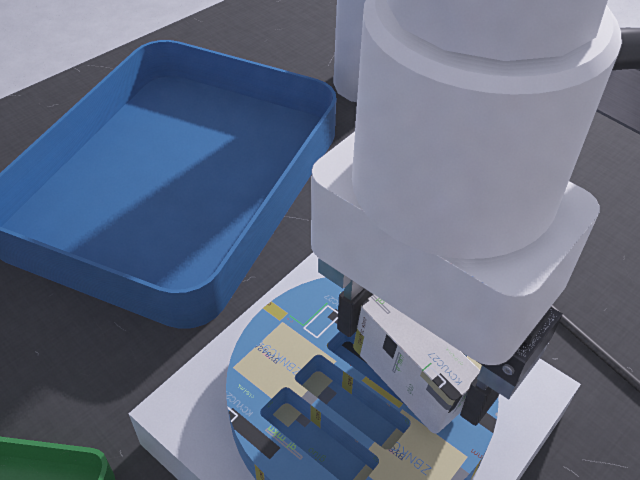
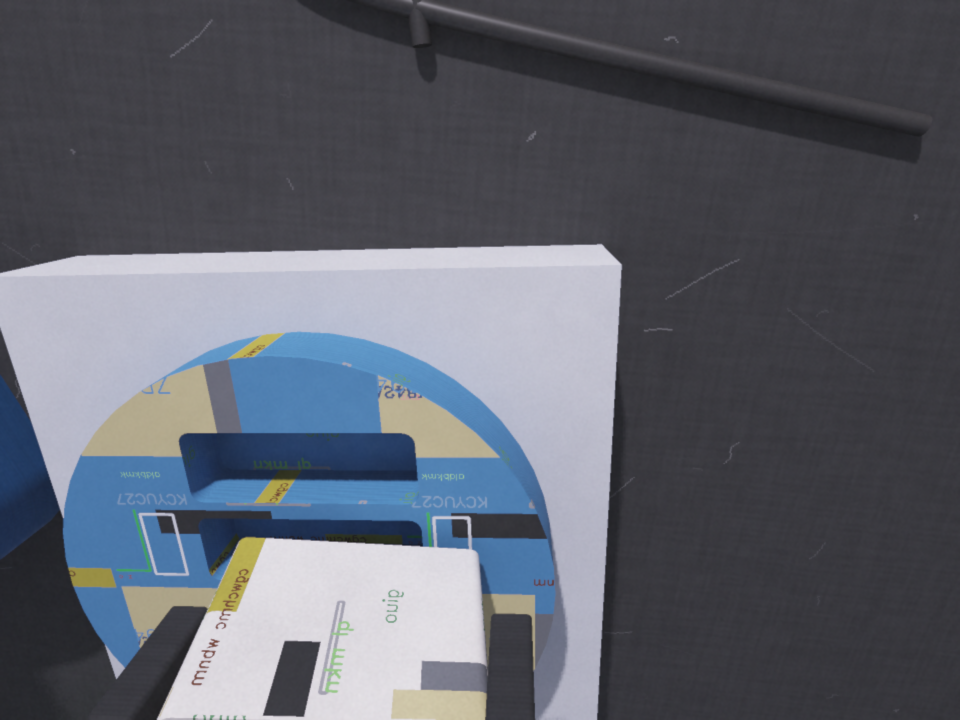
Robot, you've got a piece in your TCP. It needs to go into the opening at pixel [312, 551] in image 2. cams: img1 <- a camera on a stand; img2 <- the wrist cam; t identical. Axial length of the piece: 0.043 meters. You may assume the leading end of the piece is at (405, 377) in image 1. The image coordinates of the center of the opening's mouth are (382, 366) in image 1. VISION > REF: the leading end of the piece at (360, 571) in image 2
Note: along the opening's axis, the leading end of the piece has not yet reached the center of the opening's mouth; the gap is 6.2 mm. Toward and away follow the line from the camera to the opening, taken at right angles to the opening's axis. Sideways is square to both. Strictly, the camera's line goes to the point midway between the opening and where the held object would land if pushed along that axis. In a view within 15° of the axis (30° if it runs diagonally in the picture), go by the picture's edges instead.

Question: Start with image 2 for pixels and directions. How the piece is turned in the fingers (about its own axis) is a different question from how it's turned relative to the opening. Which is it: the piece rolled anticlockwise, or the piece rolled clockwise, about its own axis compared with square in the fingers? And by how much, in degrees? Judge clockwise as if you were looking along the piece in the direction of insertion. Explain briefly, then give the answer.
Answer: Across its leading end, its midline runs from (239, 565) to (475, 577)
Square in the fingers, that would run from (242, 580) to (476, 563)
So it's rolled about 9° clockwise
Answer: clockwise, 9°

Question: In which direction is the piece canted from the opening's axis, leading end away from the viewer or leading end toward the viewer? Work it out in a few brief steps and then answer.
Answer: Leading end at (360, 571)
30 mm back along its center line: (340, 684)
If it were straight, that would be at (321, 674)
The difference has a component of 3.3 px away from the viewer
At about 3.63 px/mm, that's 3.3 / 3.63 = 0.9 mm
Its tail end leans asin(0.9 / 30) = 2° that way, so its leading end points toward the viewer
Answer: toward

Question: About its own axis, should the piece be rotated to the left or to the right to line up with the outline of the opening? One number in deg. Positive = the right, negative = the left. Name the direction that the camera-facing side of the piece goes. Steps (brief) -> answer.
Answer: Across its leading end, its midline runs from (239, 565) to (475, 577)
Matched to the opening, that would run from (242, 579) to (476, 563)
So it's rolled about 9° to the right
Answer: -9

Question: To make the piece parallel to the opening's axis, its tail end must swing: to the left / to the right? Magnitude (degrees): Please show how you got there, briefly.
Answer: Leading end at (360, 571)
30 mm back along its center line: (340, 684)
If it were straight, that would be at (321, 674)
The difference has a component of 21.9 px to the right
At about 4.93 px/mm, that's 21.9 / 4.93 = 4.4 mm
Its tail end leans asin(4.4 / 30) = 8° that way, so its leading end points to the left
Answer: left, 8°
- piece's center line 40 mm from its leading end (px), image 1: (419, 342)
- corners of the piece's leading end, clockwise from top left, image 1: (351, 346), (379, 324), (463, 410), (434, 436)
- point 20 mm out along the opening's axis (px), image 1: (385, 344)
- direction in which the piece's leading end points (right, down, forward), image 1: [-0.05, 0.55, 0.83]
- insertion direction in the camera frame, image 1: [-0.02, 0.67, 0.74]
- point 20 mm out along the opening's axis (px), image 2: (282, 608)
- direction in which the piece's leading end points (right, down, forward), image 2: [-0.06, -0.42, 0.91]
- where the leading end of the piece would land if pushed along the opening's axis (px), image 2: (366, 555)
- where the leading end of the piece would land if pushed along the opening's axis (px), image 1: (404, 384)
